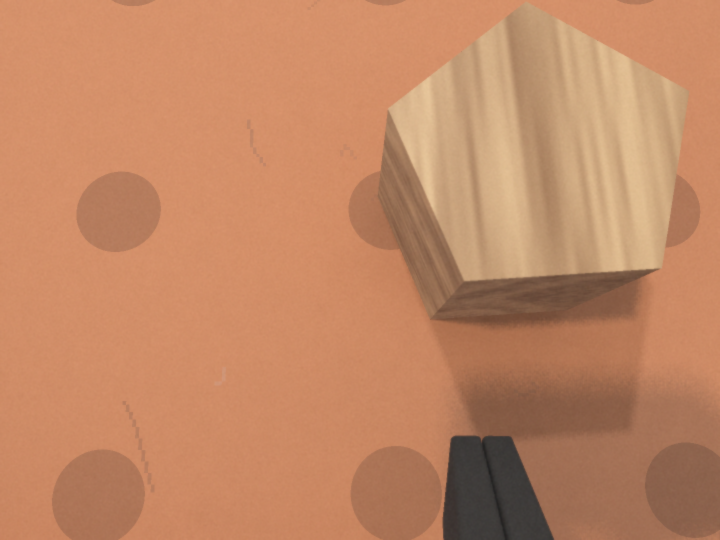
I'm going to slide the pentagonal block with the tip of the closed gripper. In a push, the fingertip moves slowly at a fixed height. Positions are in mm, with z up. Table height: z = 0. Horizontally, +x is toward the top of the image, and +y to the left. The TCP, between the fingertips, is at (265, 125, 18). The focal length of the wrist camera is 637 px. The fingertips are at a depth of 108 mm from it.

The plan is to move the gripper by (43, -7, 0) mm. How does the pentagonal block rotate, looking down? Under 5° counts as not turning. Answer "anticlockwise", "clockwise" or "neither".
neither
